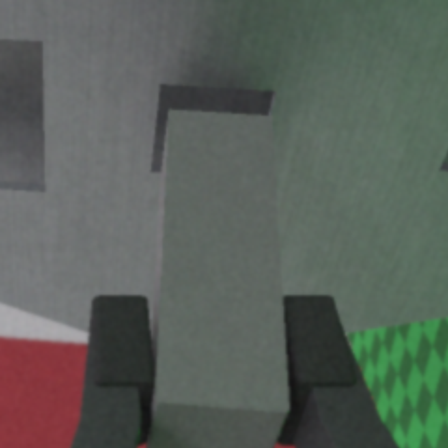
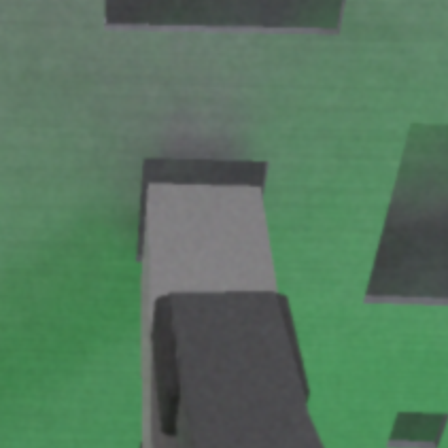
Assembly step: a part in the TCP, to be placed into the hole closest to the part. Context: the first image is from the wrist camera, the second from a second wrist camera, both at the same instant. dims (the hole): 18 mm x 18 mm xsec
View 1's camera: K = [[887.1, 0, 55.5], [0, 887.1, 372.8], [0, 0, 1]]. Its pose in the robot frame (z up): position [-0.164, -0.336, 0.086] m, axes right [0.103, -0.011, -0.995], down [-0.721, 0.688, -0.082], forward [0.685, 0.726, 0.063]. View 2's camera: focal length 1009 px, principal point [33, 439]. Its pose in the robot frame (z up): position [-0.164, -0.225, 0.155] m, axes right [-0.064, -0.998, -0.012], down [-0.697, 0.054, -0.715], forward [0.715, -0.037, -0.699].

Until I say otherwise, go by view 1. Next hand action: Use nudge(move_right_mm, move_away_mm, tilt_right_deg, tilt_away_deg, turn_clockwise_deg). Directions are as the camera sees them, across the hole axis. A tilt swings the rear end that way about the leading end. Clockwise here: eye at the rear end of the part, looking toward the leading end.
nudge(-0.5, -0.3, 0, 0, 0)
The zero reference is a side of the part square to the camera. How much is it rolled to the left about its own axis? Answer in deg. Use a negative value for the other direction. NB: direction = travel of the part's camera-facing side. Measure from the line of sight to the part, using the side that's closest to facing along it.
-8
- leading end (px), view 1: [213, 151]
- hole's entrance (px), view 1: [210, 133]
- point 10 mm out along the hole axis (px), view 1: [209, 175]
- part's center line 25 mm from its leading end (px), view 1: [212, 266]
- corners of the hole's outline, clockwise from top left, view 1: [160, 84], [276, 91], [255, 179], [150, 172]
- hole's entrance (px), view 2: [199, 214]
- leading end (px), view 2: [198, 231]
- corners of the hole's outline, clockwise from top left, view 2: [143, 157], [269, 161], [251, 266], [135, 262]
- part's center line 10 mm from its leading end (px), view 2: [201, 270]
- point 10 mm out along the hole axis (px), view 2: [202, 251]
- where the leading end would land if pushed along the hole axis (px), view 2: [197, 217]
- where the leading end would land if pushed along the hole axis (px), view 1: [213, 135]
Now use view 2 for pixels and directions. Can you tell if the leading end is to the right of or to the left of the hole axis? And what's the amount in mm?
left, 0.3 mm
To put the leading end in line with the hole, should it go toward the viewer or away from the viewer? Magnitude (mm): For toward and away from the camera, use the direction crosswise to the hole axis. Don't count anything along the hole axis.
toward, 0.5 mm
